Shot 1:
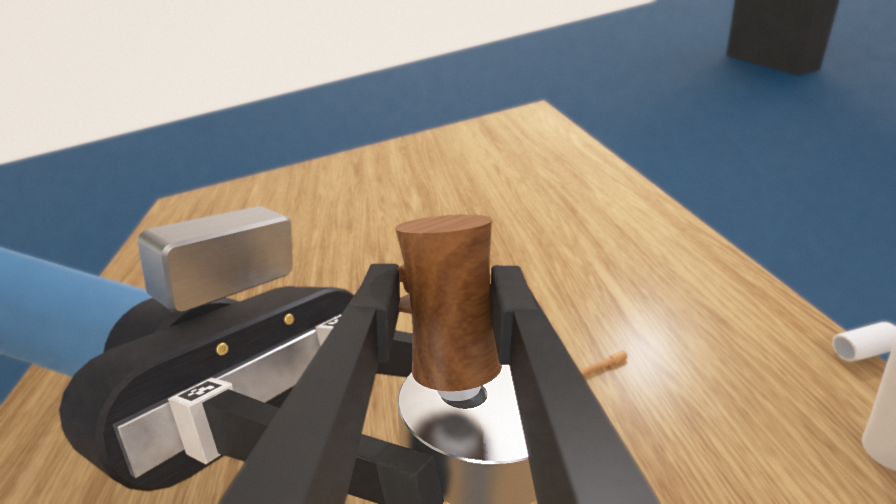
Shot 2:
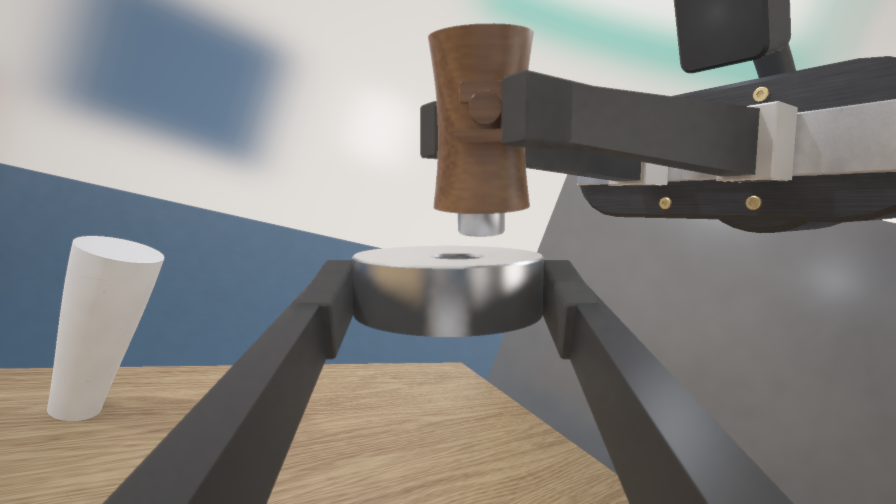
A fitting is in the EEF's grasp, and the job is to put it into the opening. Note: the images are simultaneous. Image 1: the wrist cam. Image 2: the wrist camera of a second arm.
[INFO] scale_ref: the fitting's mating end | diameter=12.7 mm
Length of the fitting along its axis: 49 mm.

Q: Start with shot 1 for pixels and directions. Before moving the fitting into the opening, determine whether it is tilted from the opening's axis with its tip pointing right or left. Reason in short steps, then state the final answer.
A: Tip at (458, 389)
30 mm back along its center line: (449, 290)
If it were straight, that would be at (461, 294)
The difference has a component of 12.2 px left
At about 3.72 px/mm, that's 12.2 / 3.72 = 3.3 mm
Its tail end leans asin(3.3 / 30) = 6° that way, so its tip points right
Answer: Right

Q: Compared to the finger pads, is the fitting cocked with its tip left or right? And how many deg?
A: Right, 6 degrees

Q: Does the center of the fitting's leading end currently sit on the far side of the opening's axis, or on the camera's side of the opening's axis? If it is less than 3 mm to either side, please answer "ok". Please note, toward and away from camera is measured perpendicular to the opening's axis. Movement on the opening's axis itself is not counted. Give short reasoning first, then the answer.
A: Shot 1: tip at (458, 389), opening at (463, 393)
Shot 2: tip at (481, 232), opening at (457, 256)
Let g be the gap along the axis, d the offset away from shot 1's camera, and s the offset to the right in shot 1
s ≈ -1.5 mm
In shot 1 it looks 1.0 mm out along the axis: 0.8 g + 0.6 d = 1.0
In shot 2 it looks 6.5 mm across the axis (right is positive): -0.83 d - 0.55 s = 6.5
Solving: g = 6.4 mm, d = -6.8 mm
Answer: Camera's side

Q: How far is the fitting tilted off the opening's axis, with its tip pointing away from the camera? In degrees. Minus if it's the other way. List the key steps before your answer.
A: Tip at (458, 389)
30 mm back along its center line: (449, 290)
If it were straight, that would be at (461, 294)
The difference has a component of 4.5 px away from the camera
At about 1.54 px/mm, that's 4.5 / 1.54 = 2.9 mm
Its tail end leans asin(2.9 / 30) = 6° that way, so its tip points towards the camera
Answer: -6
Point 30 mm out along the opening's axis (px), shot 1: (466, 304)
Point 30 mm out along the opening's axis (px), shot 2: (457, 141)
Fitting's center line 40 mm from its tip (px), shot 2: (480, 74)
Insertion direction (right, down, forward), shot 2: [0.00, 0.99, 0.10]
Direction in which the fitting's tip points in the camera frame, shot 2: [0.02, 0.97, 0.25]
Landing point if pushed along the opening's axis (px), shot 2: (481, 255)
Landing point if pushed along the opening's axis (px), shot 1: (458, 407)
